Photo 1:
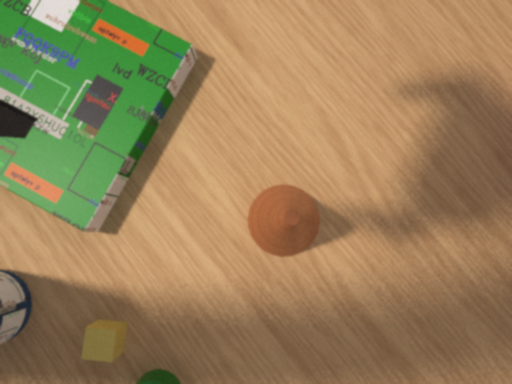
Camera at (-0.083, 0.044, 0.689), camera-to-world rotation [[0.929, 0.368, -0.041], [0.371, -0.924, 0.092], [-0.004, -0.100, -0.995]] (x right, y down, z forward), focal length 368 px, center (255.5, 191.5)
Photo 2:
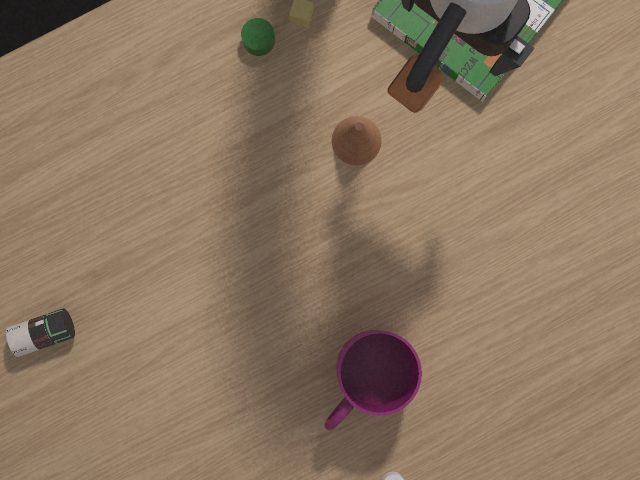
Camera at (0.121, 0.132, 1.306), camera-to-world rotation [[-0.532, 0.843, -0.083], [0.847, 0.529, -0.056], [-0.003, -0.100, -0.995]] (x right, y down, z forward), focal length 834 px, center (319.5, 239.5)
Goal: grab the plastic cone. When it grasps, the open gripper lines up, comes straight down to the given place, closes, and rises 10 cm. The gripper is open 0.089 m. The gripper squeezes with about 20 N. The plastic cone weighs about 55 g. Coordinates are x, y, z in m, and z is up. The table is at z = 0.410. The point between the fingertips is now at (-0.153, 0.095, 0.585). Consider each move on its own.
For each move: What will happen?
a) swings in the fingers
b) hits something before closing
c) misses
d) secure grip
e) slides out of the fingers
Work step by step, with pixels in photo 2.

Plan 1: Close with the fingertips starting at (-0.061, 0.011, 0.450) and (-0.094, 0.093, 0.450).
Open fingertips: (316, 113) and (400, 128)
Their height above the table: 0.040 m
Way in: clear.
The fingers overlap it by 0.013 m from their tips.
They meet a corner or a slope.
That's too steep for friction to hold.
Answer: e

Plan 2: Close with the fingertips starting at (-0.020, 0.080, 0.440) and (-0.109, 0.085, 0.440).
Open fingertips: (352, 182) and (400, 114)
Their height above the table: 0.030 m
Way in: clear.
Between the pads: nothing. They close 0.005 m to the side of it.
Answer: c

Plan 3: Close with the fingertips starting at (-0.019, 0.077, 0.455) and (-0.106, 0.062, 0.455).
Open fingertips: (349, 180) and (381, 102)
Their height above the table: 0.045 m
Way in: clear.
The fingers overlap it by 0.011 m from their tips.
They meet a corner or a slope.
That's too steep for friction to hold.
Answer: e
